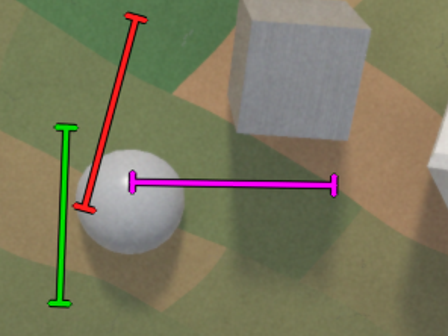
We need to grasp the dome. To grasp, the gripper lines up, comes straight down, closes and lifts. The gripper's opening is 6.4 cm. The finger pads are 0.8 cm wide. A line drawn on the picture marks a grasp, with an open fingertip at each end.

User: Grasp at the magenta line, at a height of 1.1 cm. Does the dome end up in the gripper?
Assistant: No.
